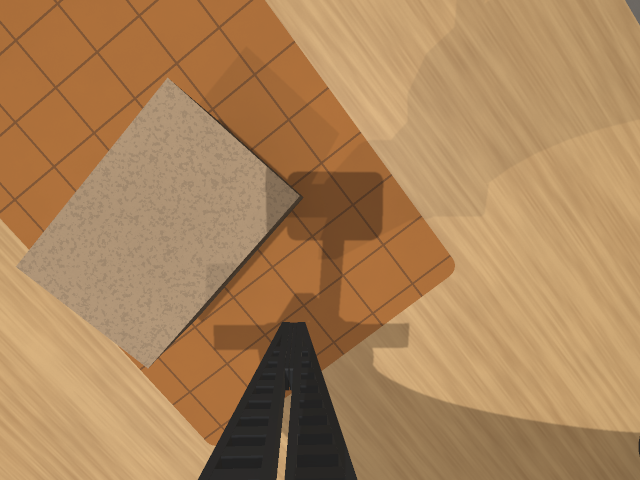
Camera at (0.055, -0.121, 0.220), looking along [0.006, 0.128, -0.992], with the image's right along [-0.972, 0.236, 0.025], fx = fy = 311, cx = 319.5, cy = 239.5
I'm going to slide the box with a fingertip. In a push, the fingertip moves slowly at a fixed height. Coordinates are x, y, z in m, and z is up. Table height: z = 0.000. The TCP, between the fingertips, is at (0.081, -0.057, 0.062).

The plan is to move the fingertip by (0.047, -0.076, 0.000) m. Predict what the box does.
It slides, and turns counterclockwise by about 10° (seen from above).
